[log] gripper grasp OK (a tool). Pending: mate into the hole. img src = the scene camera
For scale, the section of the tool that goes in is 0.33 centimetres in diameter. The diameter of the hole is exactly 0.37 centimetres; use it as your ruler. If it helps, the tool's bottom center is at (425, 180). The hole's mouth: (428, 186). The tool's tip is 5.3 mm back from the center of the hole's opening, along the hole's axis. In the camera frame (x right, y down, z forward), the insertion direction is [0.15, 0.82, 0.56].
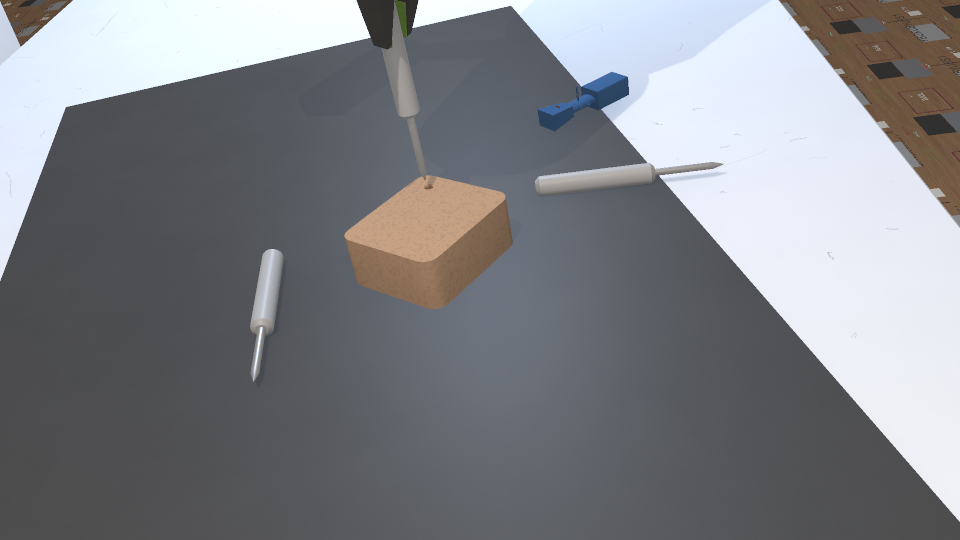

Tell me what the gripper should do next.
Move the tool 1 mm right and 3 mm farther from the camera. Then push it straight in.
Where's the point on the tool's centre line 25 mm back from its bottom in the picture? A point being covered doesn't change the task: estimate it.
(413, 130)
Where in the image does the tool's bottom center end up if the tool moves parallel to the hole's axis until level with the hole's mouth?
(427, 190)
